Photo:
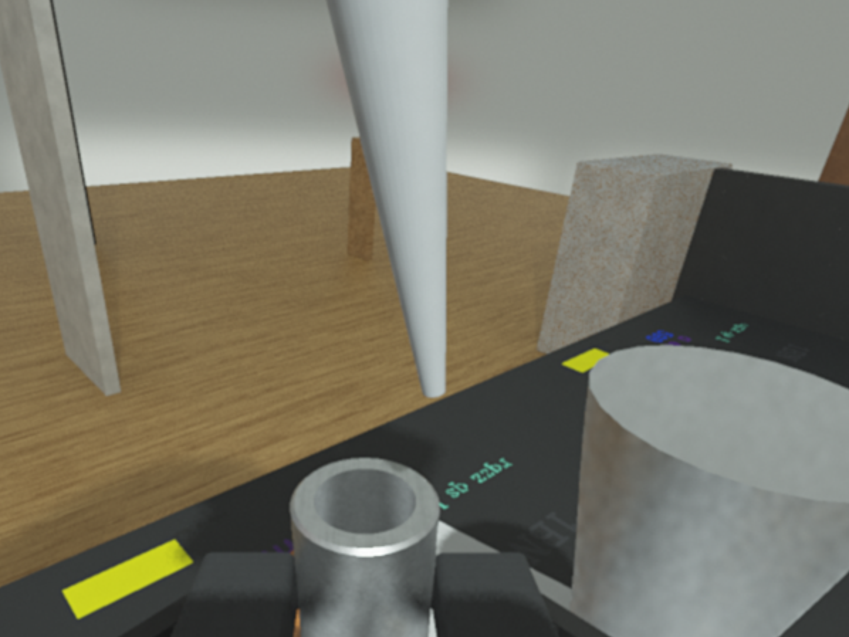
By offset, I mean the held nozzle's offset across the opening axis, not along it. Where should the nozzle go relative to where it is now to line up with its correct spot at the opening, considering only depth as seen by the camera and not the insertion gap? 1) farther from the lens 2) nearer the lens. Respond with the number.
1

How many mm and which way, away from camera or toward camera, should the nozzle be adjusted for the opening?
4 mm away from the camera.

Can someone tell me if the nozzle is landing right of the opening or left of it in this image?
It's landing right of it.

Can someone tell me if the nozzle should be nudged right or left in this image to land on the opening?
It should be nudged left.

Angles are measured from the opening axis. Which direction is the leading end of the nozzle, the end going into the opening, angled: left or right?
right

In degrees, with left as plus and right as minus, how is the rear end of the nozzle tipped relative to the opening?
+9.3°

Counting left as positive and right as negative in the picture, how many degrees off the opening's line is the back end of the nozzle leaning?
9.3°
